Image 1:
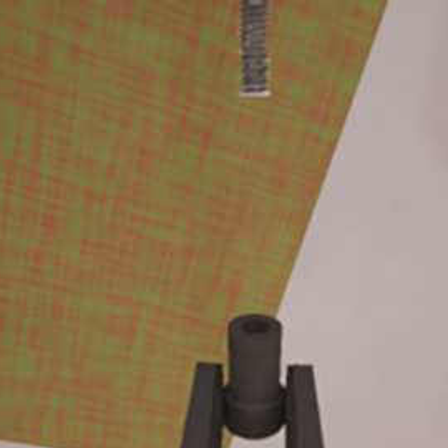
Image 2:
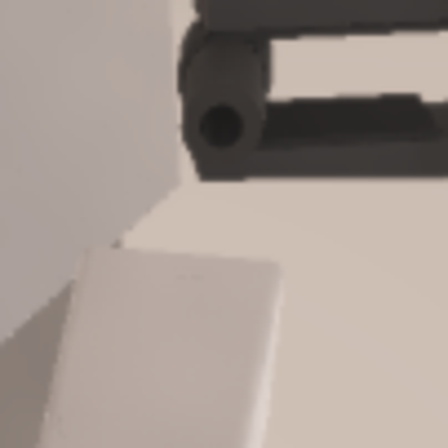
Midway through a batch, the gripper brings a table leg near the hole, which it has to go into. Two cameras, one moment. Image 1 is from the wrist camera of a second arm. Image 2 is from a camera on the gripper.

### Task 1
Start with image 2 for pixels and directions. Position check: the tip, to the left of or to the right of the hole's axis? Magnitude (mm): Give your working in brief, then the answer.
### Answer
Tip at (190, 278), hole at (221, 126)
Gap along the axis ≈ 46.7 mm
Pushed straight in, it lands at (202, 129)
Its miss has a component of 18.7 px to the left
Scale that way ≈ 6.38 px/mm
Offset = 18.7 / 6.38 = 2.9 mm
Final answer: Left, 2.9 mm

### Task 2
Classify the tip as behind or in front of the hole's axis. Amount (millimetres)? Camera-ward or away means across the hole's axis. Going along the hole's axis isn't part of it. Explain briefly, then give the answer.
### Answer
Image 2: tip at (190, 278), hole at (221, 126)
Image 1: tip at (254, 94), hole at (255, 326)
Let g be the gap along the axis, d the offset away from image 2's camera, and s the offset to the right in image 2
s ≈ -2.9 mm
In image 2 it looks 18.8 mm out along the axis: 0.39 g + 0.92 d + 0.01 s = 18.8
In image 1 it looks 42.4 mm out along the axis: 0.88 g + 0.01 d - 0.48 s = 42.4
Solving: g = 46.6 mm, d = 0.7 mm
Final answer: Behind, 0.7 mm

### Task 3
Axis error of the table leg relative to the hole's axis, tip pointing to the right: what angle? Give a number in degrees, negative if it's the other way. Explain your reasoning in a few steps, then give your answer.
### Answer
Tip at (190, 278)
30 mm back along its center line: (163, 405)
If it were straight, that would be at (181, 401)
The difference has a component of 17.2 px to the left
At about 8.17 px/mm, that's 17.2 / 8.17 = 2.1 mm
Its back end leans asin(2.1 / 30) = 4° that way, so its tip points to the right
Final answer: +4
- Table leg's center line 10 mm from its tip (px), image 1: (253, 29)
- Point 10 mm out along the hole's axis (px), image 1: (255, 286)
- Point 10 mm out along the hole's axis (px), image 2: (219, 155)
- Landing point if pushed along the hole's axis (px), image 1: (253, 320)
